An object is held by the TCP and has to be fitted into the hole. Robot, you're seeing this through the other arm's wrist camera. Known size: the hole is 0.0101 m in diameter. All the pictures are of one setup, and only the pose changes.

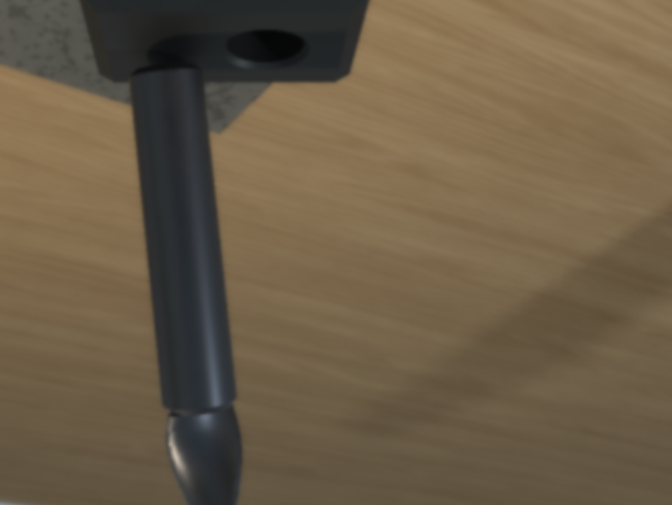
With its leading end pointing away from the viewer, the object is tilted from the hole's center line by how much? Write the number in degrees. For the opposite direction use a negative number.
-19.4
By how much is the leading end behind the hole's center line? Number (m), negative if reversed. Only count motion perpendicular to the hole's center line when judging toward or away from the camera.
0.0016
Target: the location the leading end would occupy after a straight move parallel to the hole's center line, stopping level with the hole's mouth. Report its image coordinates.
(165, 55)

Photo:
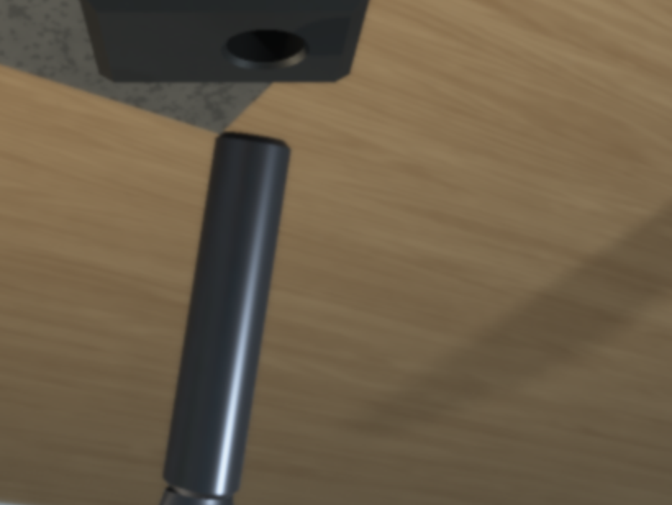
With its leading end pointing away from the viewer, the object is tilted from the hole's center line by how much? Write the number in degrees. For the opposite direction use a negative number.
-18.1
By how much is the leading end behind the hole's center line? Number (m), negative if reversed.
0.0009
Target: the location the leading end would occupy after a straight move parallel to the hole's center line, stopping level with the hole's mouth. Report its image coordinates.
(253, 53)

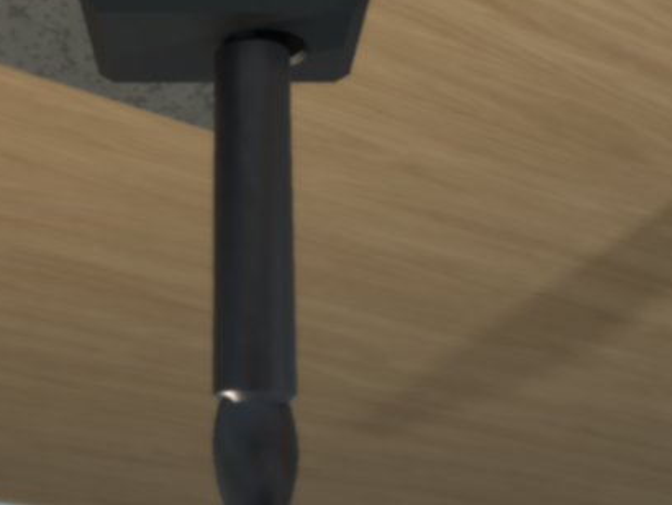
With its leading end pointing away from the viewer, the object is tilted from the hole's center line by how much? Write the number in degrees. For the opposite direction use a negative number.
-2.4
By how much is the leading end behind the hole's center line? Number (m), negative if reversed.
-0.0010
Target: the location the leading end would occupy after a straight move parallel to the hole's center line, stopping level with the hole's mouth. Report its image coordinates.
(251, 47)

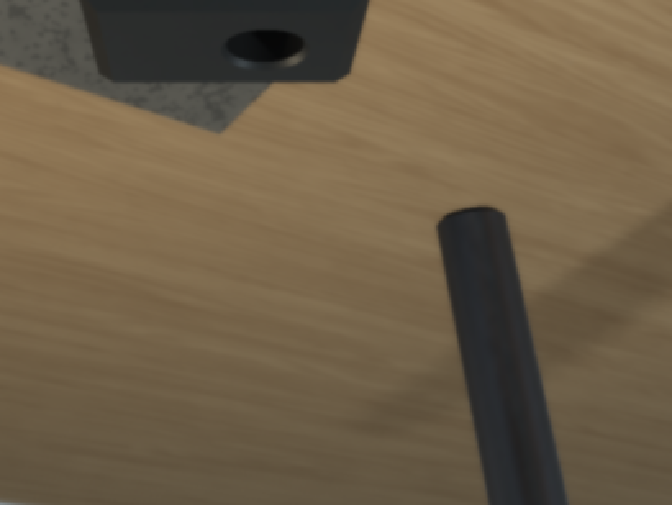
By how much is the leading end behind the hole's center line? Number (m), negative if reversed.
0.0226
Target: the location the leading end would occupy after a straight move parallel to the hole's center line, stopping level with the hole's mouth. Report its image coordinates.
(458, 106)
